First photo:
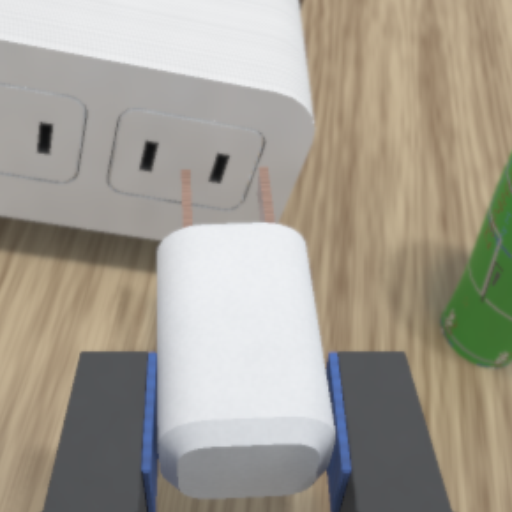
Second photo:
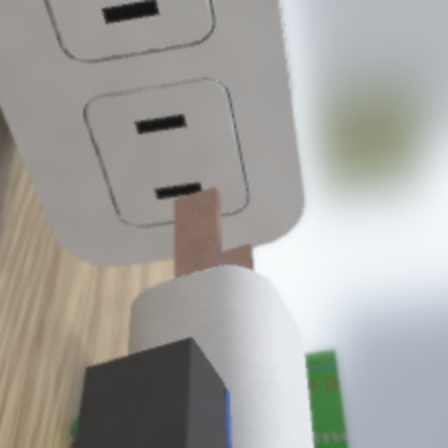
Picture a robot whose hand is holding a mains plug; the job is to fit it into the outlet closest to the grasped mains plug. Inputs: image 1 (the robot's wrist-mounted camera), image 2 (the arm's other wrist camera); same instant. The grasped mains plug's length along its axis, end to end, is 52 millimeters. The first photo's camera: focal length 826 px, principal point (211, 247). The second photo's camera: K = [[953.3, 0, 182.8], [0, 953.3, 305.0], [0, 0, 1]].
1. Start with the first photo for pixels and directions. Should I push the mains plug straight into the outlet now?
Not yet. Tilt the mains plug's back end 3 deg to the left, pivoting on its tip. Turn it 13 deg clockwise, as seen from its back end. Move the mains plug 6.9 mm to the left and 4.1 mm away from the viewer. Then guide it straight in.
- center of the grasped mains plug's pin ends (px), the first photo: (224, 180)
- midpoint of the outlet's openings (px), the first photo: (184, 162)
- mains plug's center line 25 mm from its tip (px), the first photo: (233, 301)
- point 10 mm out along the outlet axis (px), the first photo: (182, 202)
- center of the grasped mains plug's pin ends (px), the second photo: (215, 223)
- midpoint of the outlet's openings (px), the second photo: (169, 158)
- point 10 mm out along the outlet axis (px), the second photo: (169, 205)
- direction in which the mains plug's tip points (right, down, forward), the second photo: [0.00, -0.78, 0.63]
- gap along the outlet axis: 8.7 mm
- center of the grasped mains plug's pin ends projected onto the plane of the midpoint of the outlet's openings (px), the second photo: (213, 183)
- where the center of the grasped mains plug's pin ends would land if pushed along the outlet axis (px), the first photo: (223, 145)
